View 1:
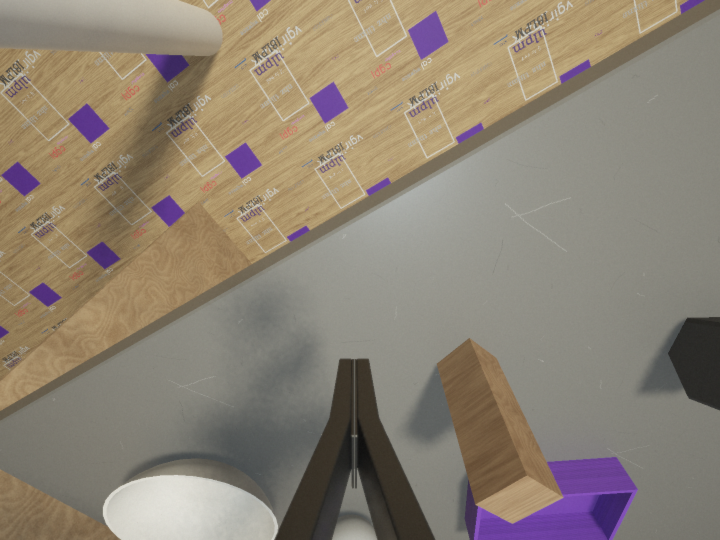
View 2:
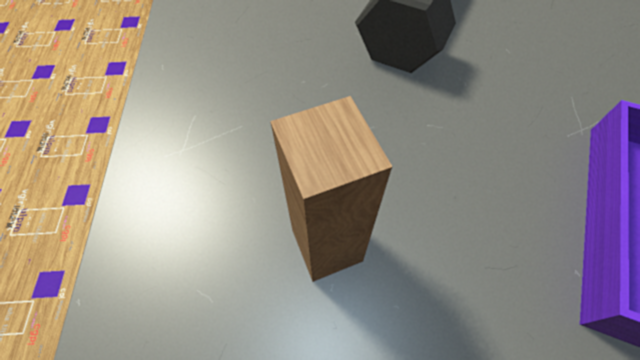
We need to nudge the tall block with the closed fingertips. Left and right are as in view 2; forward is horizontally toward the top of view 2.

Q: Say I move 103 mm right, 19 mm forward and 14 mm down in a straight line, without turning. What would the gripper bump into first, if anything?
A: Nothing
